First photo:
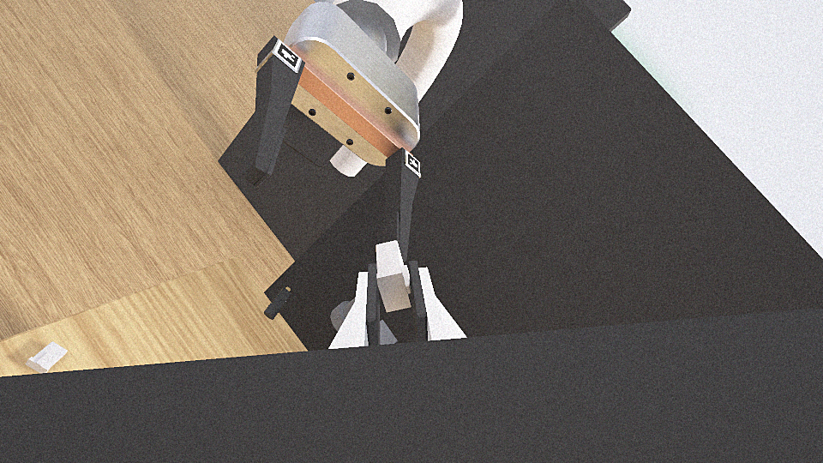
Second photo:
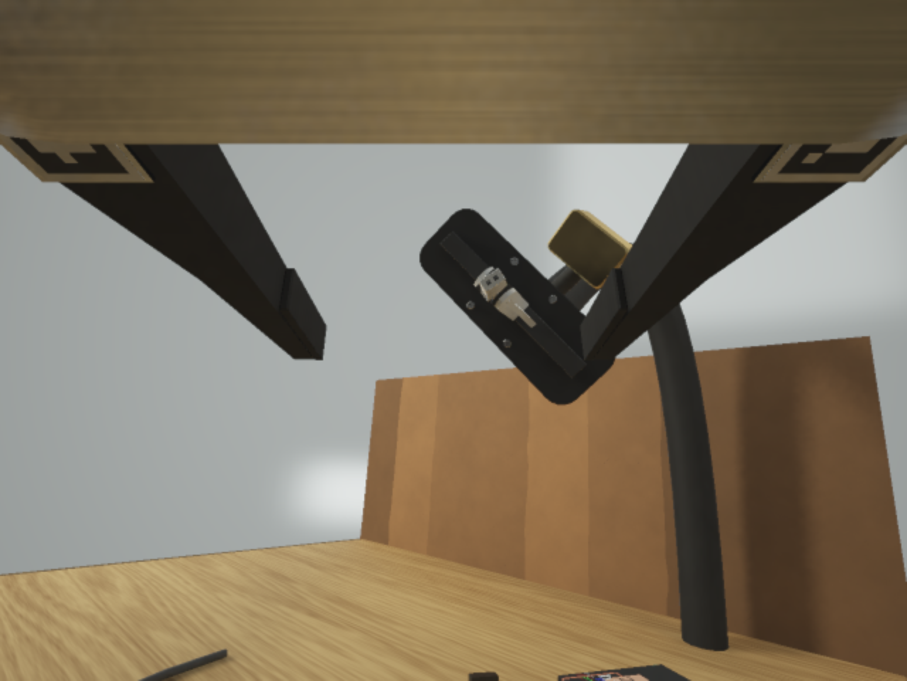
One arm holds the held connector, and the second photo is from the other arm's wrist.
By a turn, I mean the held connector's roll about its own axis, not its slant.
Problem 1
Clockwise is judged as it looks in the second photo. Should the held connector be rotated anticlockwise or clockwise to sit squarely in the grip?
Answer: anticlockwise
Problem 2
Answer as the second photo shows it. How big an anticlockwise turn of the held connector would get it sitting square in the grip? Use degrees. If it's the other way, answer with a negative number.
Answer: 10
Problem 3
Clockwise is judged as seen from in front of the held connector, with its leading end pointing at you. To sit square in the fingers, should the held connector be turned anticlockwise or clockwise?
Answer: anticlockwise
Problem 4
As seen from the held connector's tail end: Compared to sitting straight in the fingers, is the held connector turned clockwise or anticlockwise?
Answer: anticlockwise
